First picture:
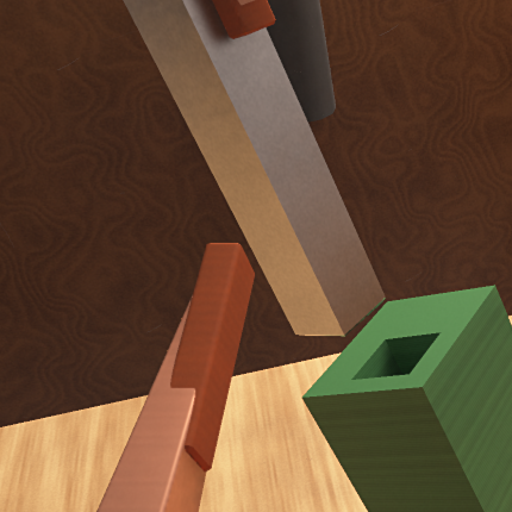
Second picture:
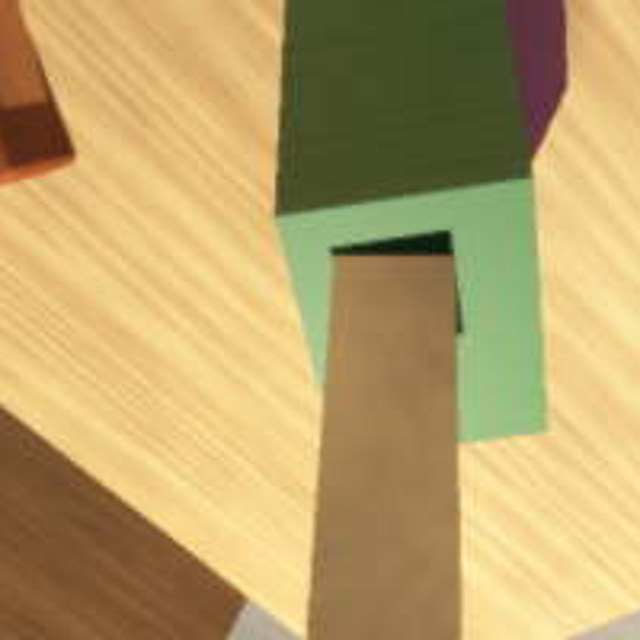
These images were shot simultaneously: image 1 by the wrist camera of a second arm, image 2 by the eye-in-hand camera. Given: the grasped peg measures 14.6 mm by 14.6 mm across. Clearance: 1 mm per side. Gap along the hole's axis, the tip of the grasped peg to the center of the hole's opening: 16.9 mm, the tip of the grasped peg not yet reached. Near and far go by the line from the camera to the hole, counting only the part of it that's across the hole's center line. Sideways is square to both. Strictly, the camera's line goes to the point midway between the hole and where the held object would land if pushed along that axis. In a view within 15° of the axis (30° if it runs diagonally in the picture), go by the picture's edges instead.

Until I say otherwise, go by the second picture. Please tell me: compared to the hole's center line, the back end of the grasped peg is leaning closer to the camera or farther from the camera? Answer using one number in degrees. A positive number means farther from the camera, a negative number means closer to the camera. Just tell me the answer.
0
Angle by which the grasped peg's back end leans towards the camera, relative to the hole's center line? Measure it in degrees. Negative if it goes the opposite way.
0
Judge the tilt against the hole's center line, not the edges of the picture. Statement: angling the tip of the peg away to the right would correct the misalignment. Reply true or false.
false
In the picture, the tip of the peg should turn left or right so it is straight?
left
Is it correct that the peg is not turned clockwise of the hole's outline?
No
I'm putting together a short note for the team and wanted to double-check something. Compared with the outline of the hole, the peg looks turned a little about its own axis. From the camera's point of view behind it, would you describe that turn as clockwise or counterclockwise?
Clockwise
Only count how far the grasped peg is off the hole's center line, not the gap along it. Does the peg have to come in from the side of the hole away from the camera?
No
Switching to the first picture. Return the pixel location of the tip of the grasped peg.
(342, 319)
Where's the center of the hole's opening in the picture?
(396, 355)
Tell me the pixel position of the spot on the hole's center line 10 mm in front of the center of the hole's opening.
(378, 320)
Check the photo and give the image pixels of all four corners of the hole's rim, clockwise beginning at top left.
(385, 339), (440, 332), (409, 374), (351, 380)
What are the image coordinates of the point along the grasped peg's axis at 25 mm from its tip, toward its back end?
(293, 216)
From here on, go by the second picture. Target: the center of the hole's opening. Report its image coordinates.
(399, 292)
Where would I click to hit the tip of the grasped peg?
(395, 305)
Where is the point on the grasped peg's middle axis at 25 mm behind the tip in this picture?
(392, 441)
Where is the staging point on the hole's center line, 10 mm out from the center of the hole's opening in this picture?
(401, 337)
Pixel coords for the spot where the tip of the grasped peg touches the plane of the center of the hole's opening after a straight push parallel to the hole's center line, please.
(392, 228)
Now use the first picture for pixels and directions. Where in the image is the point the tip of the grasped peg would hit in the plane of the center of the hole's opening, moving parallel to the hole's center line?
(375, 380)
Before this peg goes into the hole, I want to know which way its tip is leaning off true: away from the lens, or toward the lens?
Away from the lens
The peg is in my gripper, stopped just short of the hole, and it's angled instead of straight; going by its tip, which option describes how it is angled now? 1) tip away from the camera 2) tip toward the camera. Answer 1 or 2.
1
